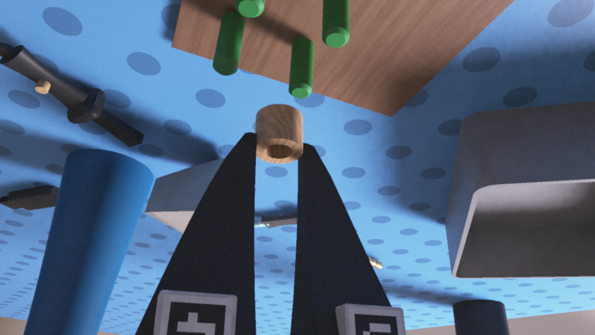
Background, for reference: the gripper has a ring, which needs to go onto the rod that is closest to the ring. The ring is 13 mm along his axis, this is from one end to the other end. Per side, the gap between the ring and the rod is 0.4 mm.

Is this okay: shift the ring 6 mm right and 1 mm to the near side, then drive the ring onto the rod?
Not yet. Tilt the ring's rear end 3 degrees left, pivoting on its leading end. Then make that move, and push it straight on.
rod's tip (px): (300, 93)
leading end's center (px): (279, 117)
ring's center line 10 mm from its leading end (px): (278, 143)
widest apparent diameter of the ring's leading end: 47 px
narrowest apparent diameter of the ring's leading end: 27 px
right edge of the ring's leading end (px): (302, 118)
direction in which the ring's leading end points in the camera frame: [-0.01, -0.88, 0.48]
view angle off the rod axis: 50 degrees
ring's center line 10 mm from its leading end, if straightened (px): (277, 142)
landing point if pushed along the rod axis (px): (281, 94)
